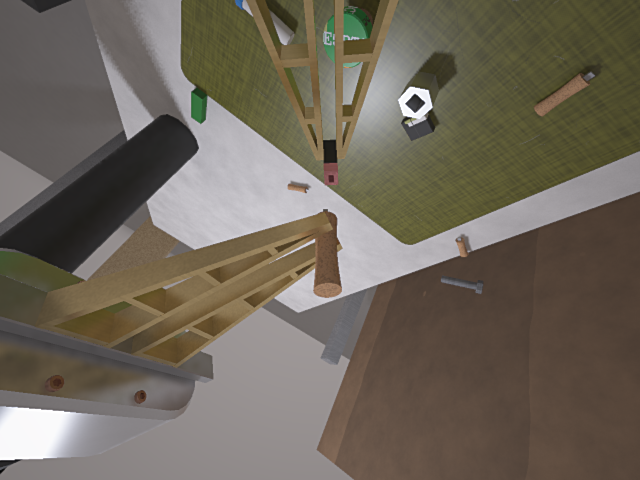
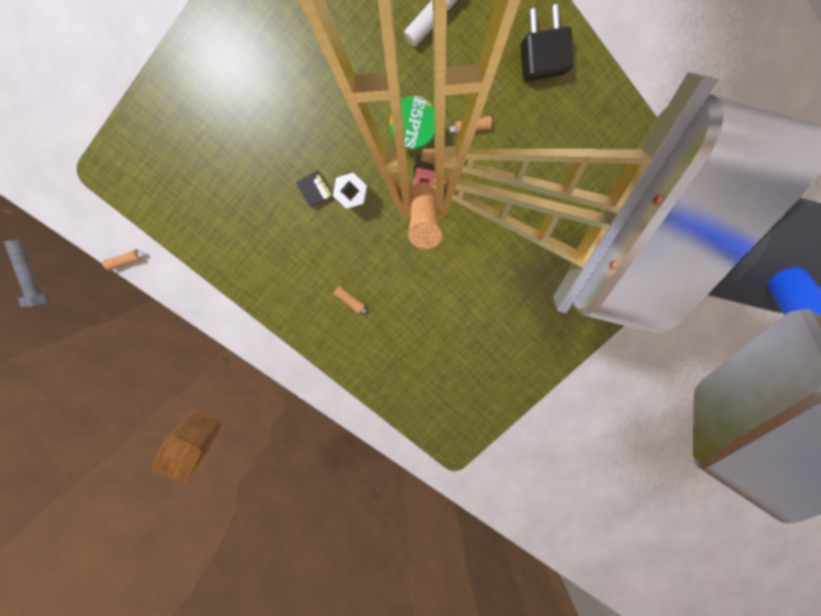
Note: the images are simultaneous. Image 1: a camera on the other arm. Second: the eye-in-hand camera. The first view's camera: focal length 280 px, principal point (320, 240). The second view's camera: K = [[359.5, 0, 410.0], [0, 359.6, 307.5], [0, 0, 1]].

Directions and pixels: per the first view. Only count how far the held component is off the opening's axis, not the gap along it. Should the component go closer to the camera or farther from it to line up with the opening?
Closer
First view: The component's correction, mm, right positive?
3.1 mm
